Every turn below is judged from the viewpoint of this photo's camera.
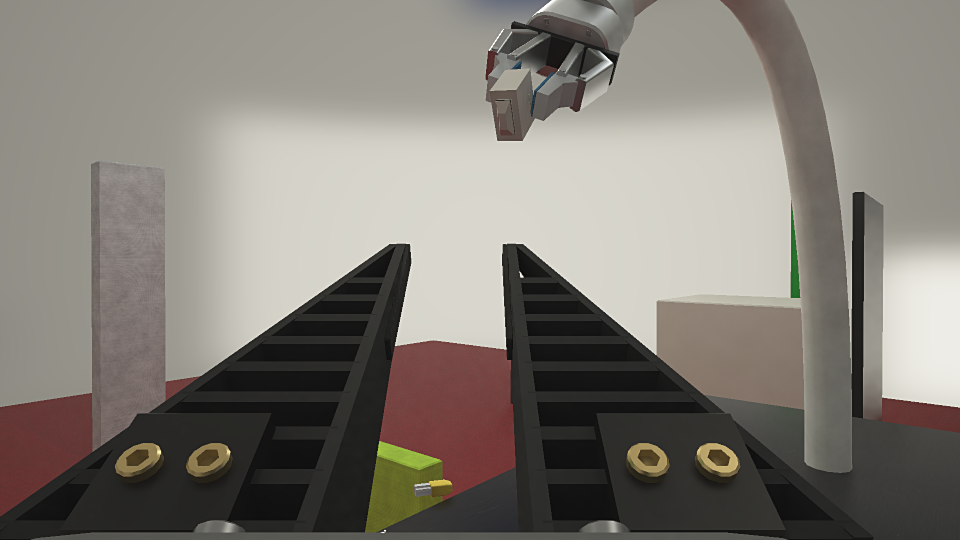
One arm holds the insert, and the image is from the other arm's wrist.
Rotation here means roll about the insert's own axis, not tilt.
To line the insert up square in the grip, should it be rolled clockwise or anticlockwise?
Clockwise
